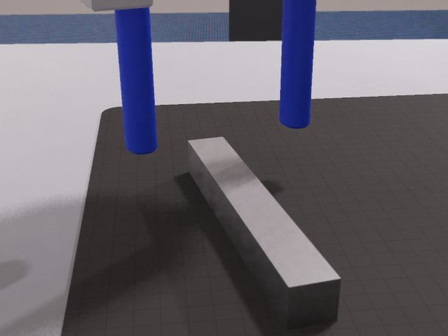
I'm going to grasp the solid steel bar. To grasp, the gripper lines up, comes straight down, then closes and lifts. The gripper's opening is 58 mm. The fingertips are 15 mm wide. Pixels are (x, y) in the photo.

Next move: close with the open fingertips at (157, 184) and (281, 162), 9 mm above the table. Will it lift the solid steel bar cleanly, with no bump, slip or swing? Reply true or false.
true
